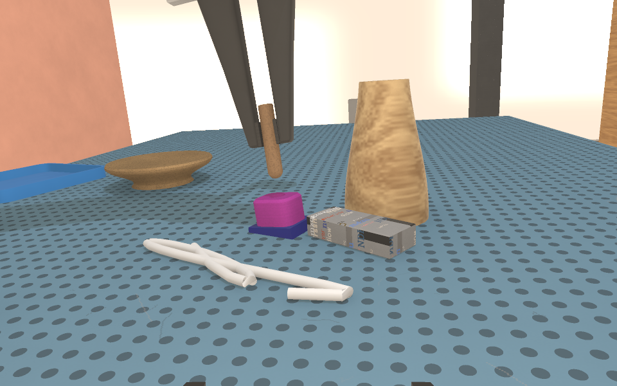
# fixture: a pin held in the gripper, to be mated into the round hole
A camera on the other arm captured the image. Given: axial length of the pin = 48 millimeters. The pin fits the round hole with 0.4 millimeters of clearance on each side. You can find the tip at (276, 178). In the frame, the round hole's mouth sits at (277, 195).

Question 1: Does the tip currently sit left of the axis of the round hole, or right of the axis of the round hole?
Right
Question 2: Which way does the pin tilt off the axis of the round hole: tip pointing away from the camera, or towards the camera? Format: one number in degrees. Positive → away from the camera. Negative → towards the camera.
-8.6
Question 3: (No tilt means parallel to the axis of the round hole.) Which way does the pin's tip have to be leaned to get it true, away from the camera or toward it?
Away
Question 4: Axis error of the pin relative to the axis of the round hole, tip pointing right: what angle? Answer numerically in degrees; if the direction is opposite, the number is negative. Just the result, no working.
-1.0
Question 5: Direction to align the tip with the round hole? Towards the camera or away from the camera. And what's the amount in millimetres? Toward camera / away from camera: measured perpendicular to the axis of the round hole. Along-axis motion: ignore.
Hard to tell from this view: probably between 8.0 mm towards and 7.0 mm away. A closer look or another angle would help.
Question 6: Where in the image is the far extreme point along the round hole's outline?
(277, 194)
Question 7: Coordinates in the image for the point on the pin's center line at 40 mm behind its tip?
(267, 117)
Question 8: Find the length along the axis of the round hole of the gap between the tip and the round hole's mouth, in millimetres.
10.8 mm
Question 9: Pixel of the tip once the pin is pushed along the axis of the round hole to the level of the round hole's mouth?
(279, 194)
